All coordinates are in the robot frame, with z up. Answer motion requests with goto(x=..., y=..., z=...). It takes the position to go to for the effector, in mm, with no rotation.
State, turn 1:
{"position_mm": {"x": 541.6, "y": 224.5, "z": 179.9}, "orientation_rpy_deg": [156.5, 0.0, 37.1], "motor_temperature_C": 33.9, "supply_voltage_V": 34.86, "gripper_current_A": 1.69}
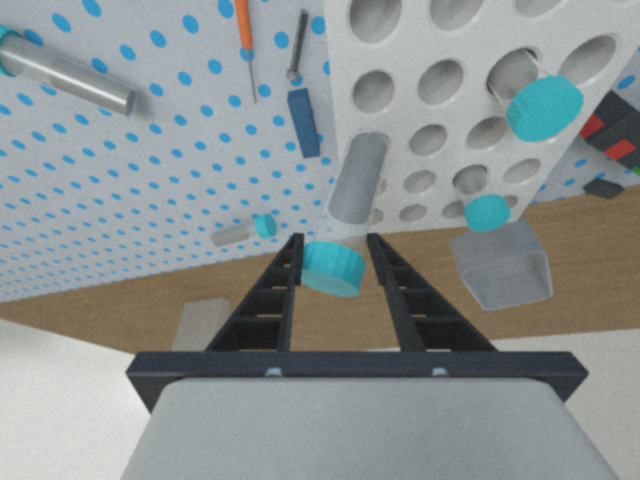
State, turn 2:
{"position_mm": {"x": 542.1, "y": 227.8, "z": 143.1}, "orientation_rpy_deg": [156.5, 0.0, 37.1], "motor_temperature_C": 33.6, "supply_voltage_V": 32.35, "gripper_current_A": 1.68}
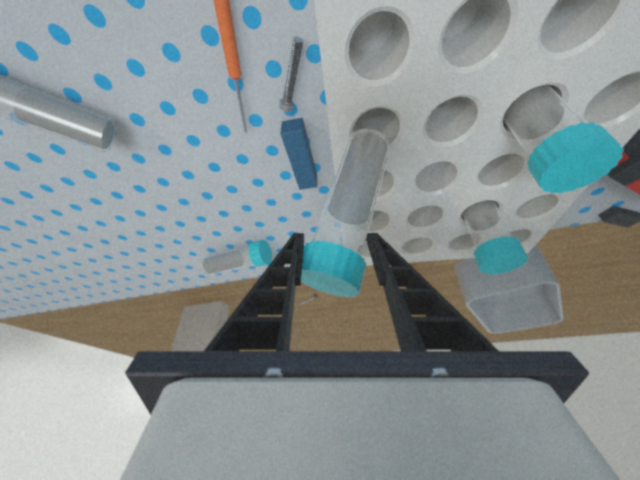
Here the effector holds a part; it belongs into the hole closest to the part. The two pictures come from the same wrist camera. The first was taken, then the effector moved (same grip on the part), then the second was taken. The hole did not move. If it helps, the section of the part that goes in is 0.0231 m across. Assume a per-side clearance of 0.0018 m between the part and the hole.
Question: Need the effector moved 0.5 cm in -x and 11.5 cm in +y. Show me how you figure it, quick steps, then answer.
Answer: Now at {"x": 542.1, "y": 227.8, "z": 143.1}
Move by {"x": -5.0, "y": 115.0, "z": 0.0}
x: 542.1 - 5.0 = 537.1
y: 227.8 + 115.0 = 342.8
z: 143.1 + 0.0 = 143.1
Answer: goto(x=537.1, y=342.8, z=143.1)
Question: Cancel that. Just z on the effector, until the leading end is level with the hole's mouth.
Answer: goto(x=542.1, y=227.8, z=131.7)
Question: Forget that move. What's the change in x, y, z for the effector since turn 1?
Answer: {"x": 0.5, "y": 3.3, "z": -36.8}
